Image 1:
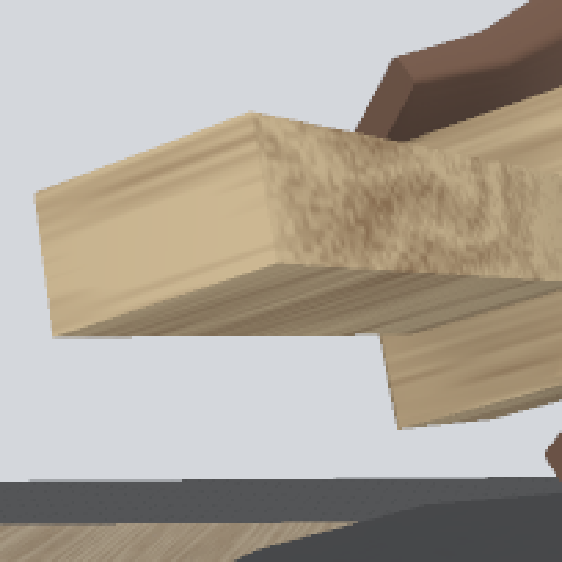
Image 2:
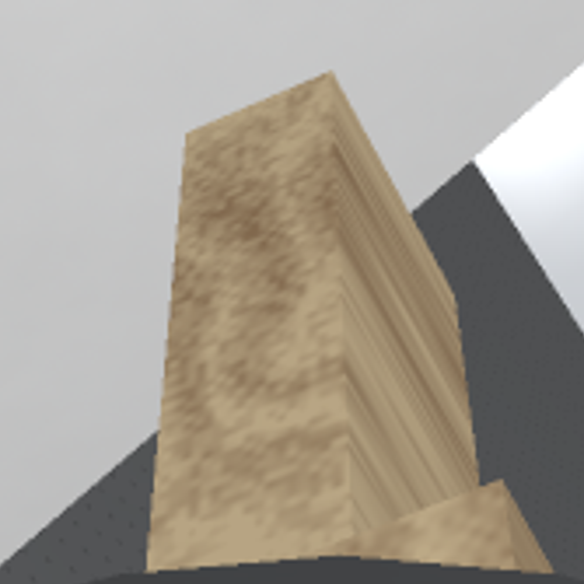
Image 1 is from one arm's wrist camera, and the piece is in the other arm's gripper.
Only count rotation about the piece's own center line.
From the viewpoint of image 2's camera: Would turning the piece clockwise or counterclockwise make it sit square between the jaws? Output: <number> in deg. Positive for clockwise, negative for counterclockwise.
25.4

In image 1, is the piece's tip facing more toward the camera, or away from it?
Toward

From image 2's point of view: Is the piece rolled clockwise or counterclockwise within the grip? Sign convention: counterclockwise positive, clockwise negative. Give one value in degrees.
25.4
